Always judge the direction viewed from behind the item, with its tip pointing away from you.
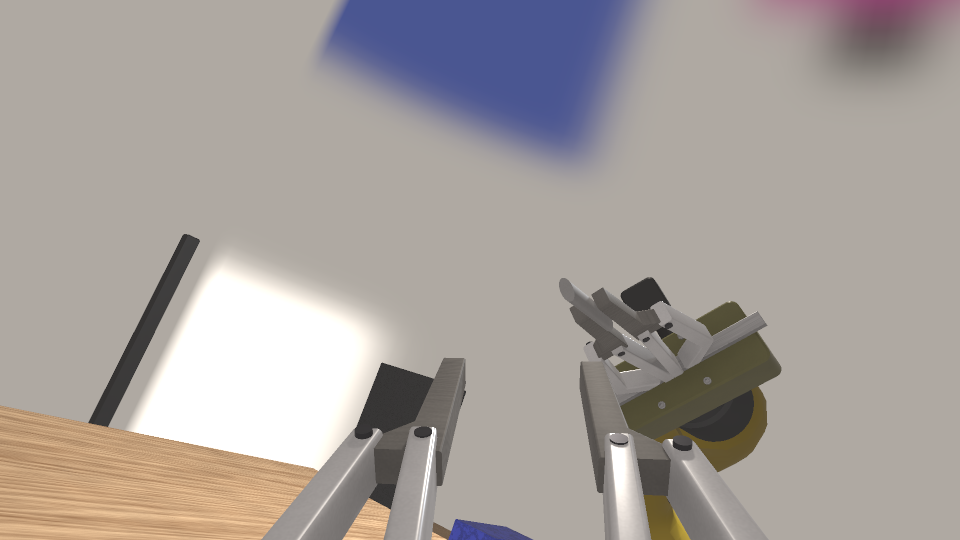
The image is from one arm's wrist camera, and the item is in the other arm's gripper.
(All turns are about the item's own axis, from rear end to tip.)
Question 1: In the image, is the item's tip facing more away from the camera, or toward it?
toward

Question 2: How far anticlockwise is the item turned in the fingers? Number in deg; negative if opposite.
0
